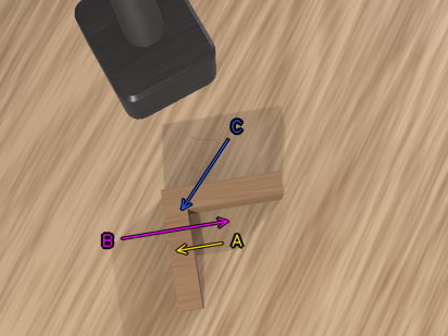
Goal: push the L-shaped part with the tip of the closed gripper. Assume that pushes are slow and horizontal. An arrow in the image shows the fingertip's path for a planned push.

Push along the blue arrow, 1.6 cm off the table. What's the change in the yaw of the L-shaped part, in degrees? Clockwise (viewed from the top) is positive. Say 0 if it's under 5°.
-12
